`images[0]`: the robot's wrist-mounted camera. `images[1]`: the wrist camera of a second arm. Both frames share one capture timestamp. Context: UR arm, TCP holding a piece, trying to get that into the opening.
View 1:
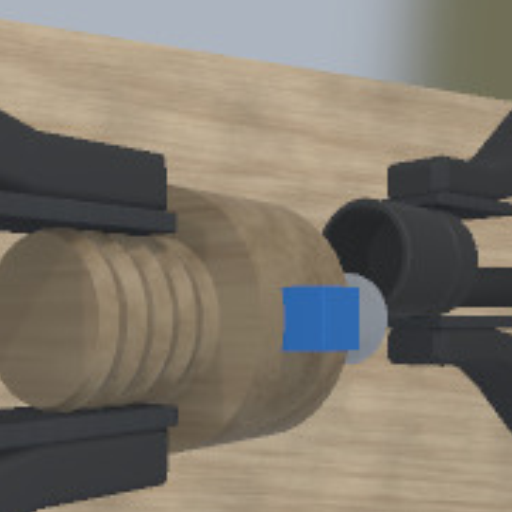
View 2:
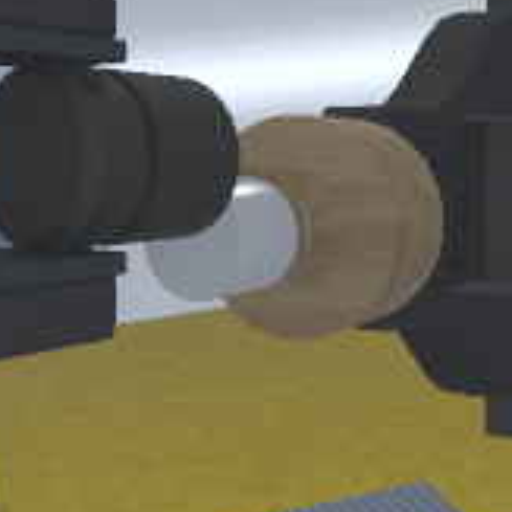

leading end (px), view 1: [350, 318]
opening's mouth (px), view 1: [360, 257]
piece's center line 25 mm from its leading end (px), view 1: [259, 319]
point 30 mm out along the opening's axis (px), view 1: [233, 246]
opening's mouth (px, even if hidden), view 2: [177, 157]
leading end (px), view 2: [191, 241]
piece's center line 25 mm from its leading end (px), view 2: [287, 227]
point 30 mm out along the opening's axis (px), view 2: [307, 157]
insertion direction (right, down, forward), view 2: [-0.54, 0.01, -0.84]
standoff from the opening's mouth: 0.8 mm
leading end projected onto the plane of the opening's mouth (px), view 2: [187, 241]
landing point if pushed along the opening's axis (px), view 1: [353, 318]

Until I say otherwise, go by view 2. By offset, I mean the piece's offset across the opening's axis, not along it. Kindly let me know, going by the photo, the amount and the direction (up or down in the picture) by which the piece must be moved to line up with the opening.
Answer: Up, 10.4 mm

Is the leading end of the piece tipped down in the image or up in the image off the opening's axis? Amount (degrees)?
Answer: 0.4° down

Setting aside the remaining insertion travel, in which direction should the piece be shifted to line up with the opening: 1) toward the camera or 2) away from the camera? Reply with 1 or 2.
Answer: 2

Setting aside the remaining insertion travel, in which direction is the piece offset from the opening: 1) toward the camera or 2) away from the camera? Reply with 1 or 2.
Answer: 1

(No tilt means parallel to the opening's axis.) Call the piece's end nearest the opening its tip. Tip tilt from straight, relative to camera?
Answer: 5.3° toward the camera.

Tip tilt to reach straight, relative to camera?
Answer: 5.3° away from the camera.
